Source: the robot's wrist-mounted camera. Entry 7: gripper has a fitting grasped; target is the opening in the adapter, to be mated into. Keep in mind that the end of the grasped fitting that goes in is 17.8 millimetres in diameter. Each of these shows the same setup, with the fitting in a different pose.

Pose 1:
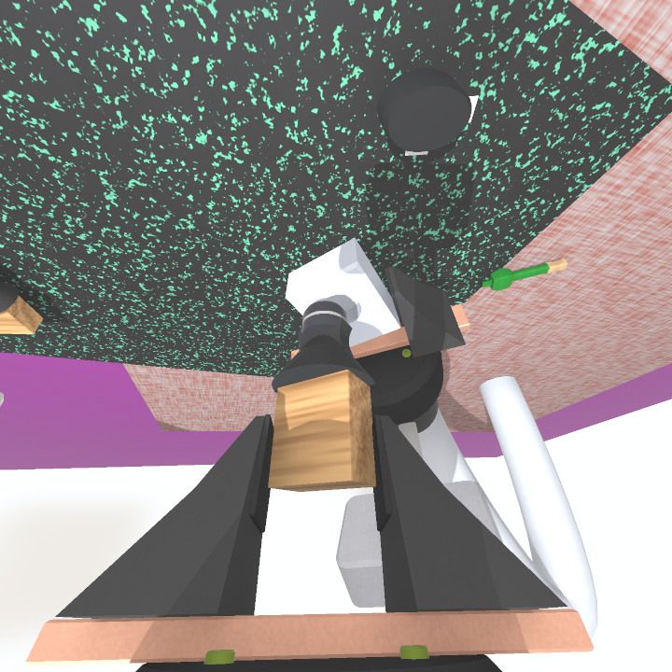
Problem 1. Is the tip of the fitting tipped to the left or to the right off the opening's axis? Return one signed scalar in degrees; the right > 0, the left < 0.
0
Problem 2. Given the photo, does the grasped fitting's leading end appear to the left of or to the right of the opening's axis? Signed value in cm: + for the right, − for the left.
-0.64

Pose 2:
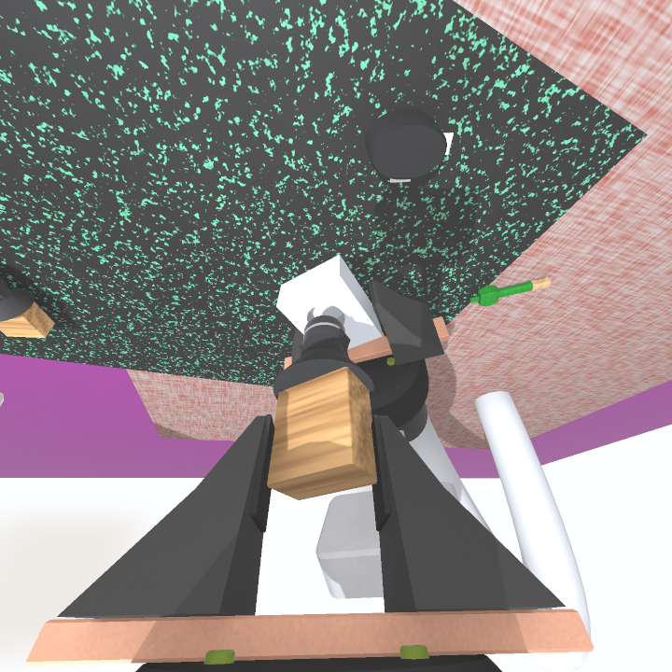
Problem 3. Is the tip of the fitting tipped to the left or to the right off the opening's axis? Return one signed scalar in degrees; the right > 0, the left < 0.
-1
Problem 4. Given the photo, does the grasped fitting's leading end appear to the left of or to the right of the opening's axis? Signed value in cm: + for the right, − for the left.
-0.03
